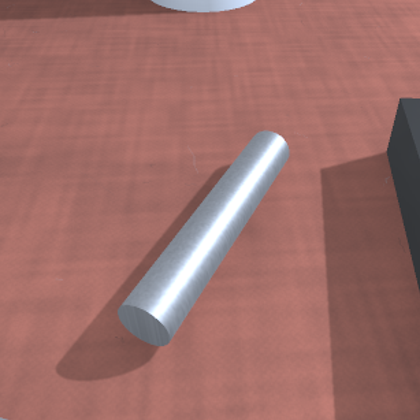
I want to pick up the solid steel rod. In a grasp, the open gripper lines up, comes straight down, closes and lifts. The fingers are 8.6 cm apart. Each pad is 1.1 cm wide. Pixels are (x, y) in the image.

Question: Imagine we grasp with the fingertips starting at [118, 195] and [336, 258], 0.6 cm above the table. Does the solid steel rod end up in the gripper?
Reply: Yes.
